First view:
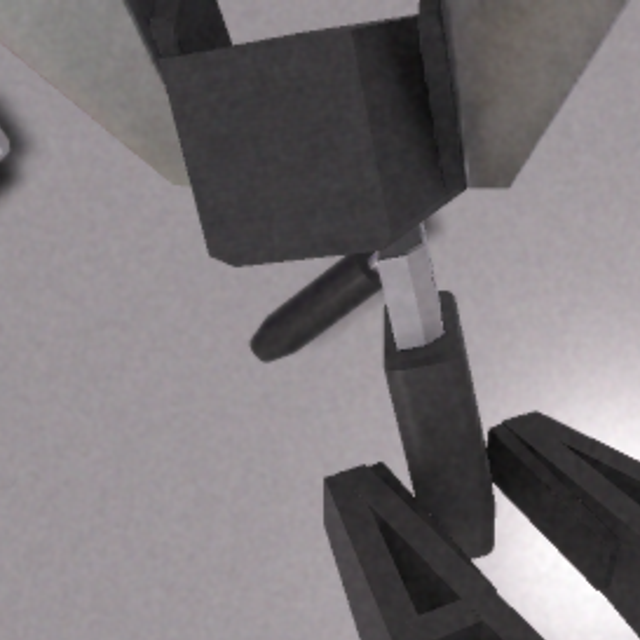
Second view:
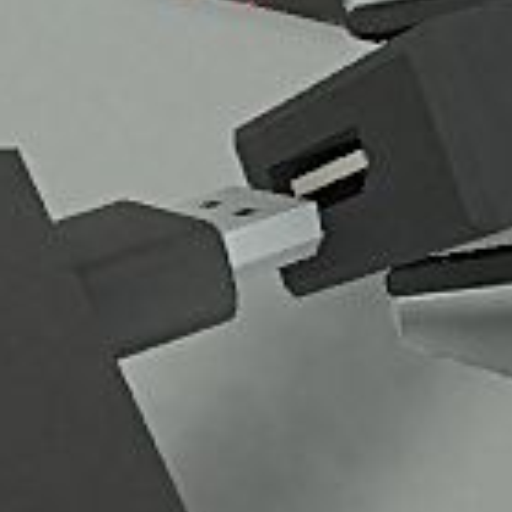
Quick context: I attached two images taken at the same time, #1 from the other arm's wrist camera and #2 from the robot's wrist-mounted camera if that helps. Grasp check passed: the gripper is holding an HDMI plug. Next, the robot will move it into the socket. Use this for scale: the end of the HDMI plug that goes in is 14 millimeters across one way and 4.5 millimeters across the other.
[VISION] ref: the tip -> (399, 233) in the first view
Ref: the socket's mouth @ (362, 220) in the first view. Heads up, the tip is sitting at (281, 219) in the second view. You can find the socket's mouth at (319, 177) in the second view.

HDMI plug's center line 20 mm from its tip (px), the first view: (442, 425)
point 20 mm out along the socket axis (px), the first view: (404, 427)
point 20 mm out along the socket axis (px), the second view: (92, 252)
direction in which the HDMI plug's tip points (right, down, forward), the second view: [0.94, -0.26, 0.23]
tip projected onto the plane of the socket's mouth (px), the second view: (304, 211)
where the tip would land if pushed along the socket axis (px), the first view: (395, 209)
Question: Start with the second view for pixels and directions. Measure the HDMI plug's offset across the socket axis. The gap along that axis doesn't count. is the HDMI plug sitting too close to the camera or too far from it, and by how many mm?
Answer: too far from the camera, 3.8 mm
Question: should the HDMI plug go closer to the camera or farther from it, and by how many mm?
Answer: closer to the camera, 3.8 mm
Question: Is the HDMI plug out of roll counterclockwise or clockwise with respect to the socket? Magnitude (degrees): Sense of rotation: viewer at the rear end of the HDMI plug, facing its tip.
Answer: 16.2 degrees clockwise
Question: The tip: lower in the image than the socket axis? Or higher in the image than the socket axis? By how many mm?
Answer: 2.2 mm lower
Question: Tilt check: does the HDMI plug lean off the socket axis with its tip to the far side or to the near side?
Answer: near side
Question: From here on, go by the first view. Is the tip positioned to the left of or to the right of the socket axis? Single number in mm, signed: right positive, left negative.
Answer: +3.2
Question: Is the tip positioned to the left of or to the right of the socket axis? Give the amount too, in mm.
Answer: 3.2 mm right
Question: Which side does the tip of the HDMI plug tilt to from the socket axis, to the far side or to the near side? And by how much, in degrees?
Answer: 5.7 degrees to the near side
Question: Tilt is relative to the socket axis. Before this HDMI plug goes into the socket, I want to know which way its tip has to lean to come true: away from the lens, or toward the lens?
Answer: Away from the lens
